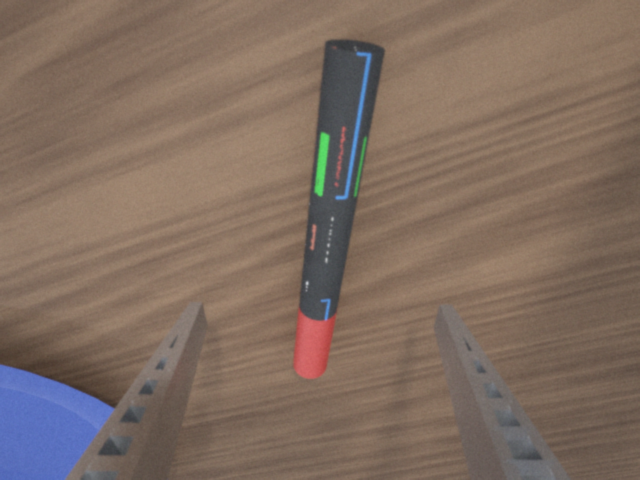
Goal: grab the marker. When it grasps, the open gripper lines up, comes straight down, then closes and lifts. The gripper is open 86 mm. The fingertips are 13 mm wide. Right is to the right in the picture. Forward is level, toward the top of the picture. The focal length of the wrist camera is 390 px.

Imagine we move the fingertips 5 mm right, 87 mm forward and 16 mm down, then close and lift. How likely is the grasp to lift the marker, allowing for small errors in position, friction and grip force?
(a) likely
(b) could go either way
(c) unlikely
a
